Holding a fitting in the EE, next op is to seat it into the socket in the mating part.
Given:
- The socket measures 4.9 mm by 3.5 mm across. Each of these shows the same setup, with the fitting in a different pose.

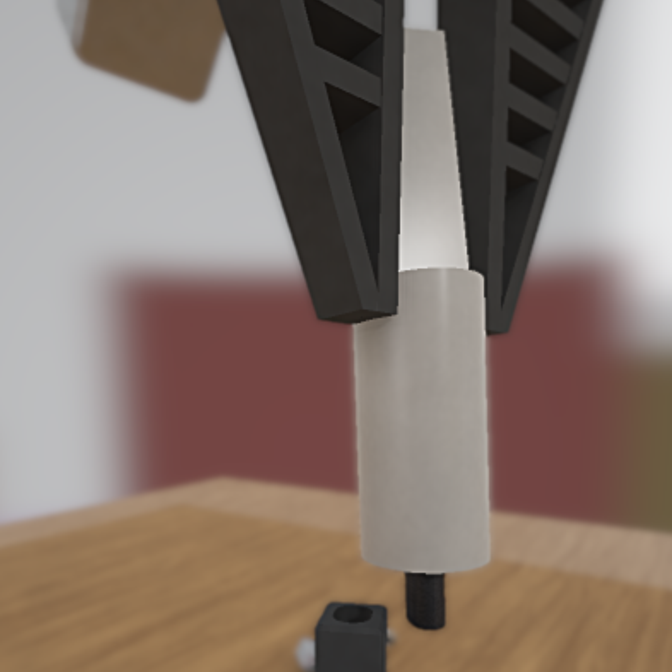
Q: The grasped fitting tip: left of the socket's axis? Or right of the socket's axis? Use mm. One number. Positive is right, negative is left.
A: 6
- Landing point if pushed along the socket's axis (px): (425, 625)
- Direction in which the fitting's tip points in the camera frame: [0.04, 1.00, 0.04]

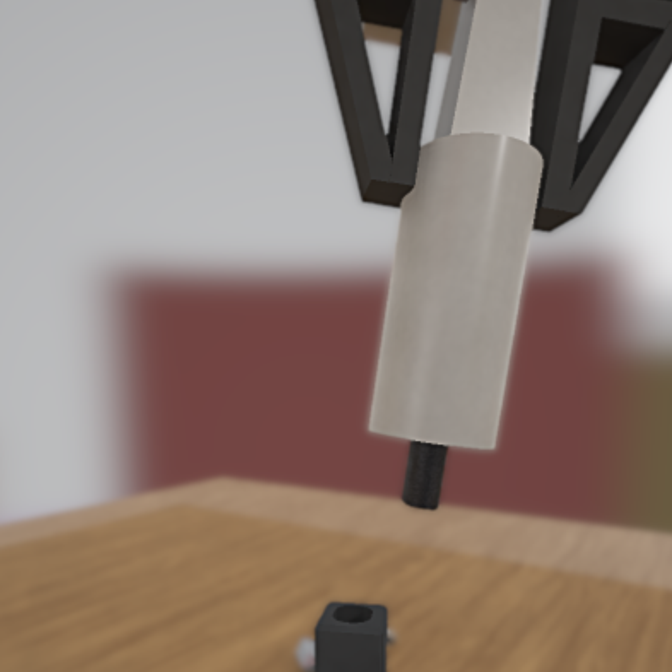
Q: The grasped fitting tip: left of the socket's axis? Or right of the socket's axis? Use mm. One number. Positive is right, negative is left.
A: 6
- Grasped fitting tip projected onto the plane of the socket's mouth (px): (417, 620)
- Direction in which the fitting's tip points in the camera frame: [-0.14, 0.99, 0.09]

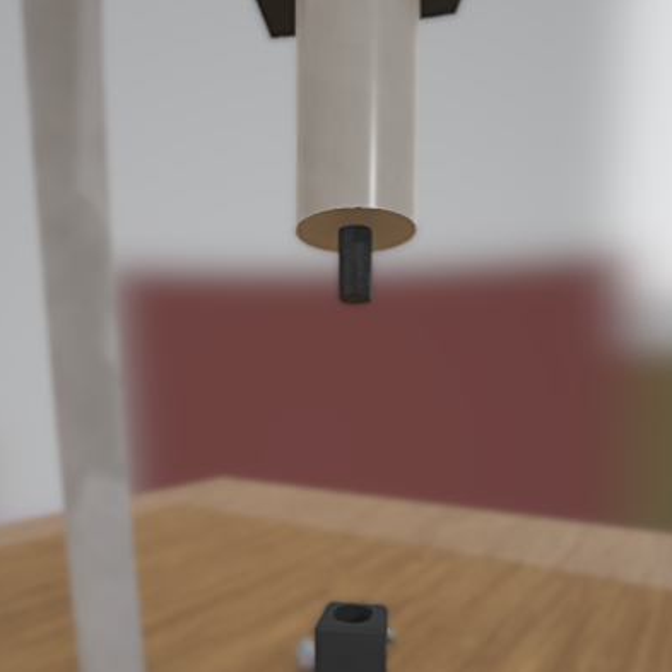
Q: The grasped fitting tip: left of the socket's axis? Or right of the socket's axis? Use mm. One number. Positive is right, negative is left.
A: 0
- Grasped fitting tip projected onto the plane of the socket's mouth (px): (352, 613)
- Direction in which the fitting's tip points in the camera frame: [0.00, 1.00, 0.04]

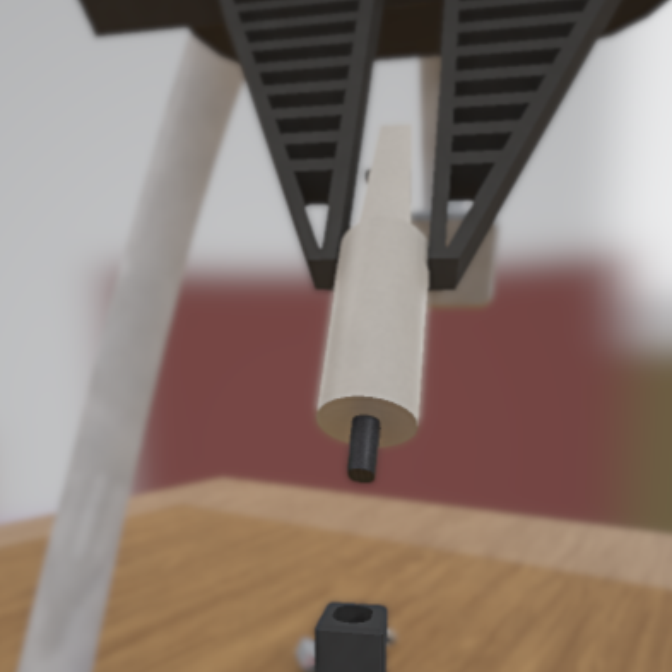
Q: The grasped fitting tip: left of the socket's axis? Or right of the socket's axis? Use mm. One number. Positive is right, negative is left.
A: 1
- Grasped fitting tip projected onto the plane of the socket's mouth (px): (359, 595)
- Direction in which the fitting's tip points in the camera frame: [-0.13, 0.91, -0.39]

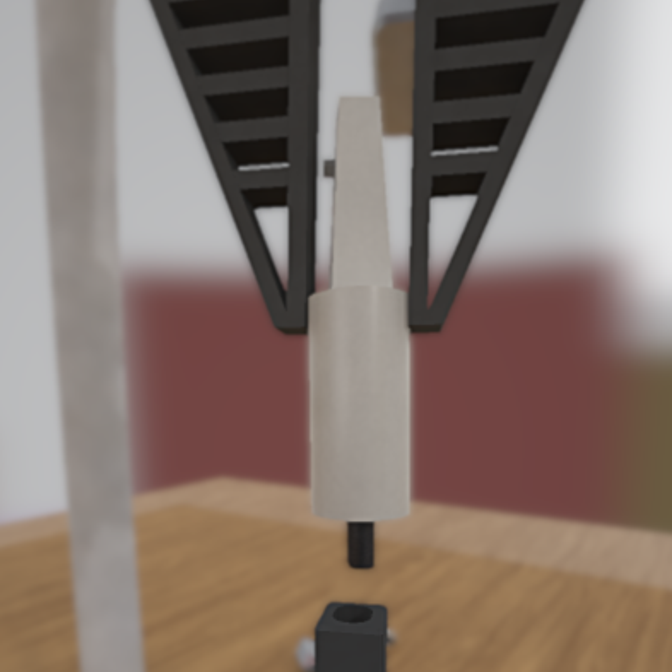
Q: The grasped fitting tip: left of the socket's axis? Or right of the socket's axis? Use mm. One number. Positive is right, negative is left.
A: 1
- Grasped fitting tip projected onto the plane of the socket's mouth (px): (360, 583)
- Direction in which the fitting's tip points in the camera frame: [0.01, 1.00, 0.05]

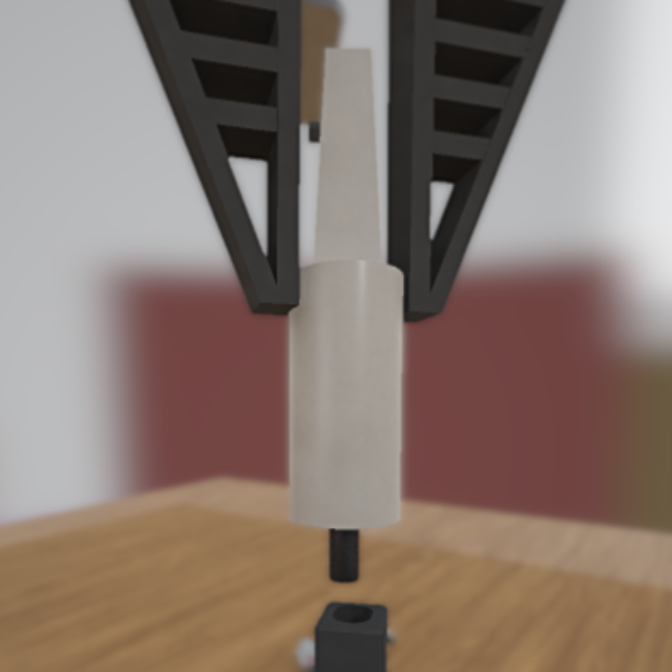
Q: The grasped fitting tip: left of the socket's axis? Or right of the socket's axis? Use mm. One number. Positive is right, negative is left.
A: -1
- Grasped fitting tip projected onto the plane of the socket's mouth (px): (343, 603)
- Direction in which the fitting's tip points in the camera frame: [0.00, 1.00, 0.04]

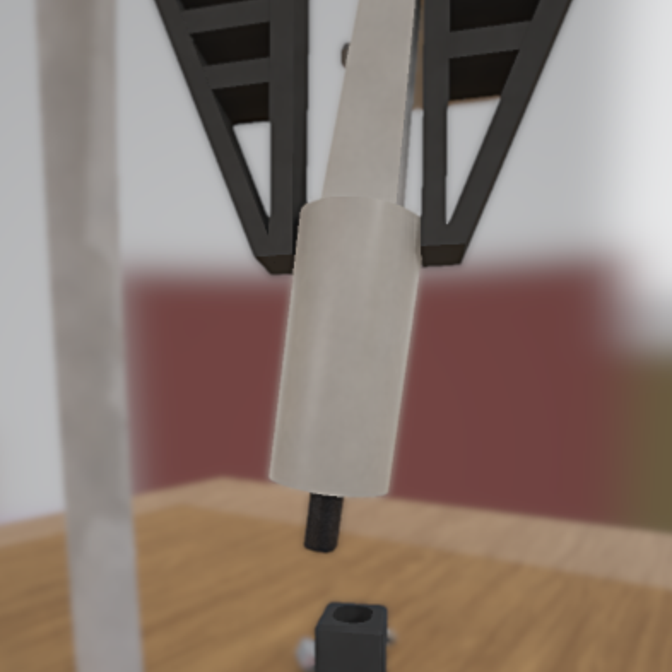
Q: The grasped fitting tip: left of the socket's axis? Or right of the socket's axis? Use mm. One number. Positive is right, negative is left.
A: -3
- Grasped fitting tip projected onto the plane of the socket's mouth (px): (320, 614)
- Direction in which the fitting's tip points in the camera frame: [-0.13, 0.99, 0.10]
